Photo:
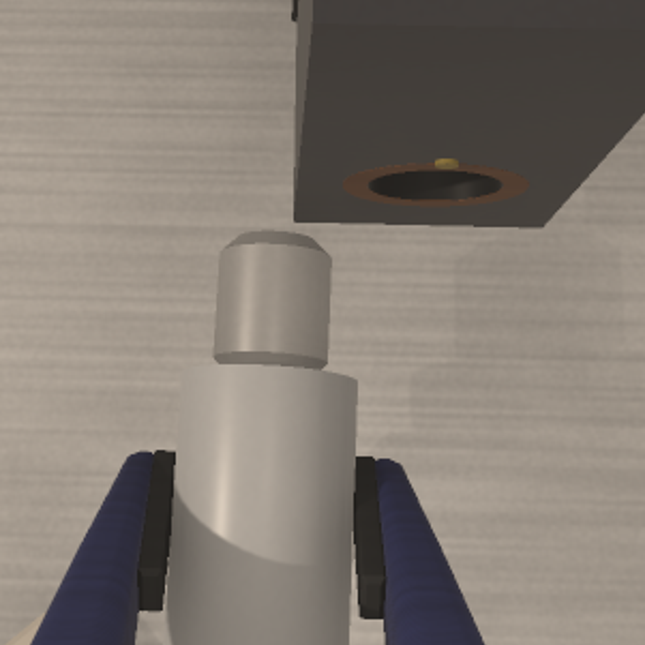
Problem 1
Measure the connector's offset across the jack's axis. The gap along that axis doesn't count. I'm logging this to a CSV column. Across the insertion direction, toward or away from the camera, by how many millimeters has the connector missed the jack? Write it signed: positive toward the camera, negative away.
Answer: -19.3
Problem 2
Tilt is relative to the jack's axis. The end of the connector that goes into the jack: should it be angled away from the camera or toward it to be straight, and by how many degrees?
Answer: Toward the camera, 2°
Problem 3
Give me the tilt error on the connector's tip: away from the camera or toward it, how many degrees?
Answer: Away from the camera, 2°
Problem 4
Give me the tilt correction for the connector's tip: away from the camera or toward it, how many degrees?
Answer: Toward the camera, 2°
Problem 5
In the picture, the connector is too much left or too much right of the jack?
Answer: Too much left
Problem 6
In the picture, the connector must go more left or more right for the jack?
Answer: More right
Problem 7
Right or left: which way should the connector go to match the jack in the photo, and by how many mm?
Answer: Right, 14.9 mm
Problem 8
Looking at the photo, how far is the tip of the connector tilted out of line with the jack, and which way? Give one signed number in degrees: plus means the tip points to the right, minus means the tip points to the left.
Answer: 2°
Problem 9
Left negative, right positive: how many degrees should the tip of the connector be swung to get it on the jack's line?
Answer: -2°
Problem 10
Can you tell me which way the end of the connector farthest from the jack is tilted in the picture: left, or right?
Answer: Left
